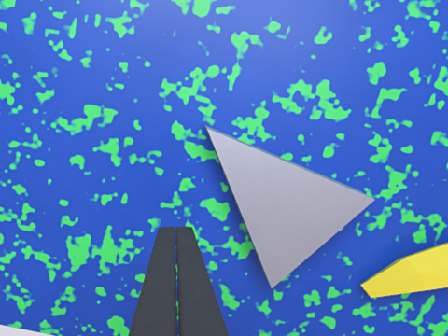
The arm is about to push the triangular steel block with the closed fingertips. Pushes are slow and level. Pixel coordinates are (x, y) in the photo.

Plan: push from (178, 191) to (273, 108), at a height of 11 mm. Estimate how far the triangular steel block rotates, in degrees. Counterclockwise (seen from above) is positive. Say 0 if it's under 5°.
-40
